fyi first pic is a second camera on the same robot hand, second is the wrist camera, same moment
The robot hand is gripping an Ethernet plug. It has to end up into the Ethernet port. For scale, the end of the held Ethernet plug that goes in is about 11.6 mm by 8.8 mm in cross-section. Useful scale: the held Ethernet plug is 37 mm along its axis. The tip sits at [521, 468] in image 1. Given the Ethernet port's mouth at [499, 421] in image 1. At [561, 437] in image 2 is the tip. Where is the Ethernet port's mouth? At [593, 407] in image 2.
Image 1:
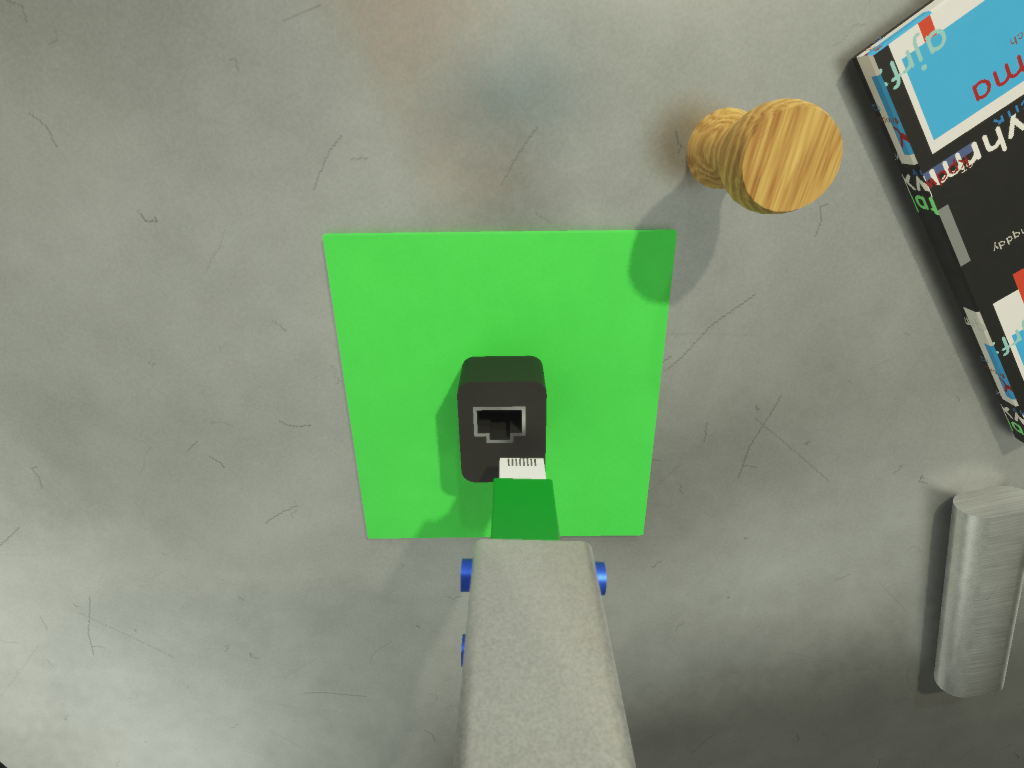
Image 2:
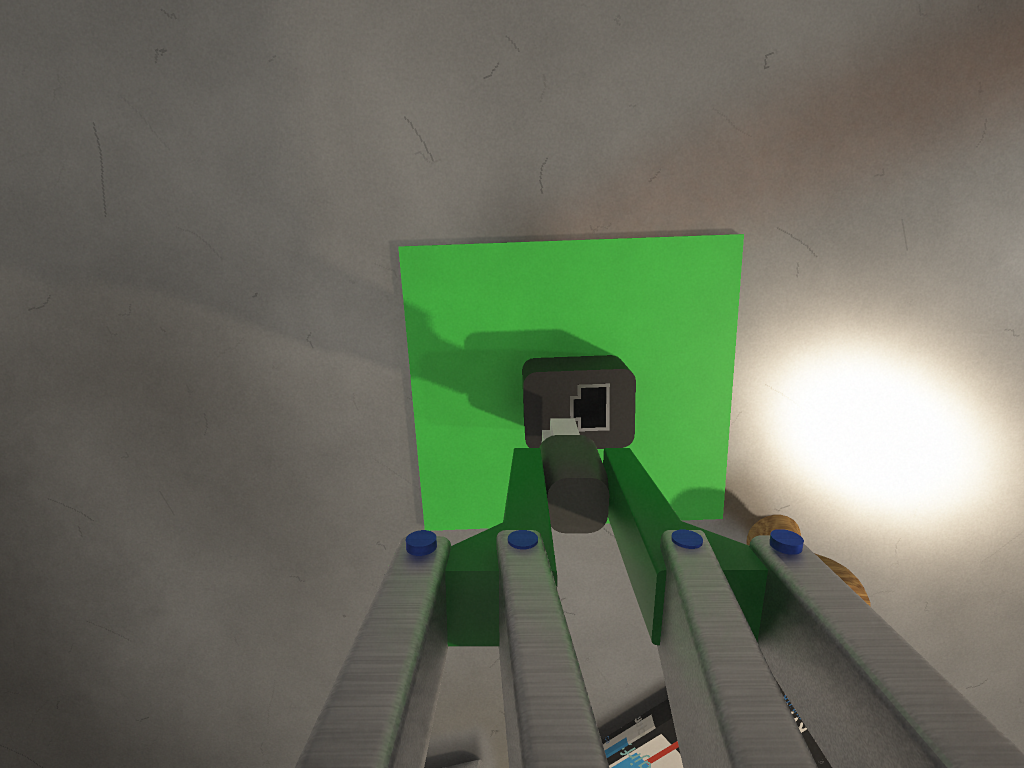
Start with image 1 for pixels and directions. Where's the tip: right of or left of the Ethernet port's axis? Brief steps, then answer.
Tip at [521, 468], Ethernet port at [499, 421]
Gap along the axis ≈ 7.9 mm
Pushed straight in, it lands at [520, 452]
Its miss has a component of 20.8 px right
Scale that way ≈ 3.61 px/mm
Offset = 20.8 / 3.61 = 5.8 mm
So: right
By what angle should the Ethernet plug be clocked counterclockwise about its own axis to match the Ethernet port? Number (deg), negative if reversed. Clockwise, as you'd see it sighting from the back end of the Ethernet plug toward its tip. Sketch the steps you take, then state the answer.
Across its tip, its midline runs from [499, 467] to [542, 468]
Matched to the Ethernet port, that would run from [499, 468] to [542, 467]
So it's rolled about 2° clockwise
So: 2
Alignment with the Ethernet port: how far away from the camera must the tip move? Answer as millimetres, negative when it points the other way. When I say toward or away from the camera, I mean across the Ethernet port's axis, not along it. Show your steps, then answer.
Image 1: tip at [521, 468], Ethernet port at [499, 421]
Image 2: tip at [561, 437], Ethernet port at [593, 407]
Let g be the gap along the axis, d the offset away from image 1's camera, and s the offset to the right in image 1
s ≈ 5.8 mm
In image 1 it looks 12.3 mm out along the axis: 0.49 g + 0.87 d - 0.03 s = 12.3
In image 2 it looks 3.9 mm out along the axis: 0.35 g - 0.38 d + 0.86 s = 3.9
Solving: g = 7.7 mm, d = 10.0 mm
So: -10.0
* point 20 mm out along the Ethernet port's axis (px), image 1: [498, 462]
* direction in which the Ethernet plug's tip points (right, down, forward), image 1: [-0.02, -0.43, 0.90]
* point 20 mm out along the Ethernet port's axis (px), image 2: [605, 432]
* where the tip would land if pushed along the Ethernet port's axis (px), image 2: [559, 427]
